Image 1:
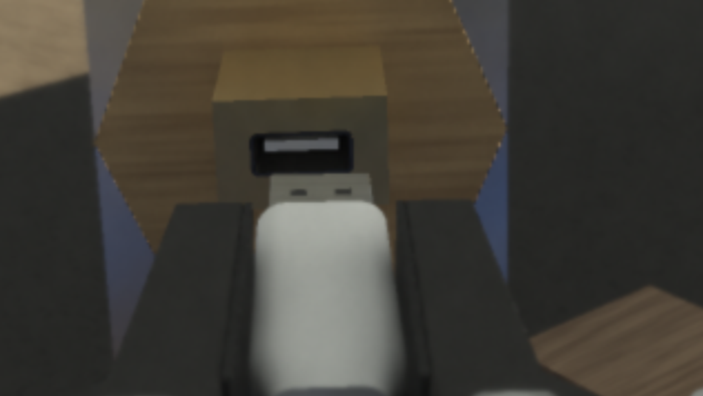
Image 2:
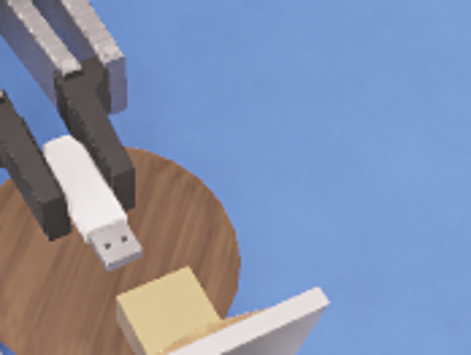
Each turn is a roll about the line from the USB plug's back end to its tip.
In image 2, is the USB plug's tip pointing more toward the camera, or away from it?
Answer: Toward

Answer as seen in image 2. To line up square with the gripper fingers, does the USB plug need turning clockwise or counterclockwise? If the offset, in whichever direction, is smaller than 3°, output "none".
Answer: none
